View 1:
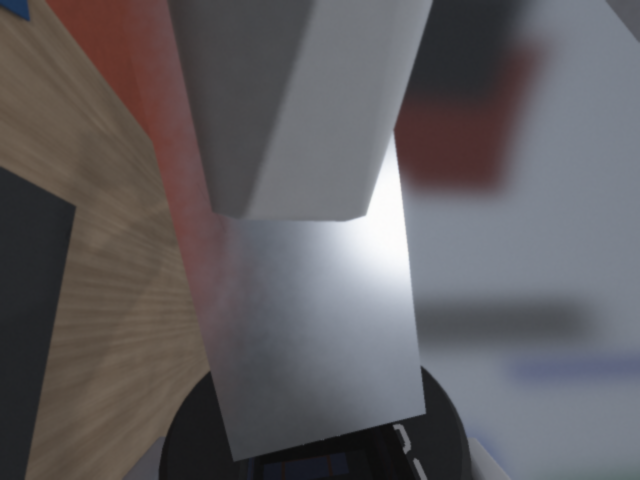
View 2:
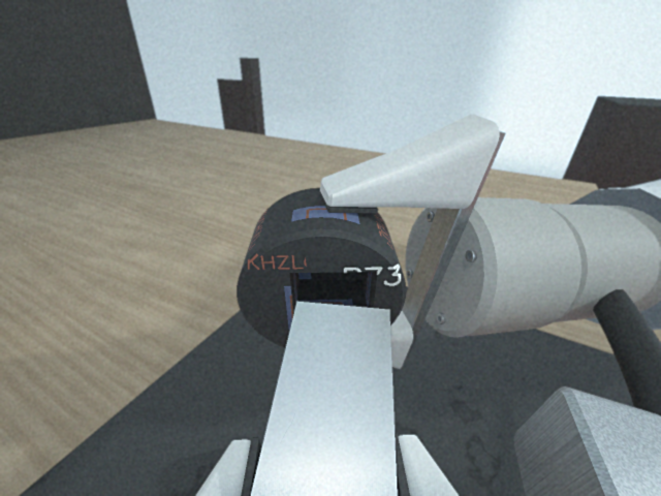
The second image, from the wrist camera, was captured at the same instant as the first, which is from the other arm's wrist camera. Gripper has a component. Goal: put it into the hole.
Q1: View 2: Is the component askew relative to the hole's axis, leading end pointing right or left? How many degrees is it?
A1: 8° right

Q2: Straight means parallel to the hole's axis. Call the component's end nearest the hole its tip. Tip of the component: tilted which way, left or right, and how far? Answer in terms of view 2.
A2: 8° to the right

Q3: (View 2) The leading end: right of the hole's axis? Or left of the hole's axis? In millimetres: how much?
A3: 2.3 mm right

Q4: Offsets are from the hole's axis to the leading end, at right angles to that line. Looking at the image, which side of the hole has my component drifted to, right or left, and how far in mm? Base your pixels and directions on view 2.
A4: Right, 2.3 mm

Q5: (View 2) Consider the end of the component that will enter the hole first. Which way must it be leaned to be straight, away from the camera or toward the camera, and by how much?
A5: Away from the camera, 7°

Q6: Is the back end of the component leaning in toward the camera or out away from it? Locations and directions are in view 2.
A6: away

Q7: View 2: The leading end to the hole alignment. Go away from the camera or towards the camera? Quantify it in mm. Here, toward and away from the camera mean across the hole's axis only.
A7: 0.4 mm away
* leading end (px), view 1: (320, 378)
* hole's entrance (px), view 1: (317, 420)
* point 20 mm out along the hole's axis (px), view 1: (315, 335)
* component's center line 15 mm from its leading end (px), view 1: (306, 301)
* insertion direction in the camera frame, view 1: [0.02, 0.96, 0.29]
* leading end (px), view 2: (341, 330)
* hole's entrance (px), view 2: (333, 303)
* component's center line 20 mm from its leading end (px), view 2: (335, 393)
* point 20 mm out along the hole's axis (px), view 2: (335, 351)
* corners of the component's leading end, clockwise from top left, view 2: (297, 300), (389, 308), (379, 356), (302, 348)
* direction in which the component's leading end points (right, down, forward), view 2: [0.11, -0.67, 0.74]
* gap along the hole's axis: 12.5 mm
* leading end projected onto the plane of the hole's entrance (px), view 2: (339, 302)
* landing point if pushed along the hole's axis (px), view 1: (321, 430)
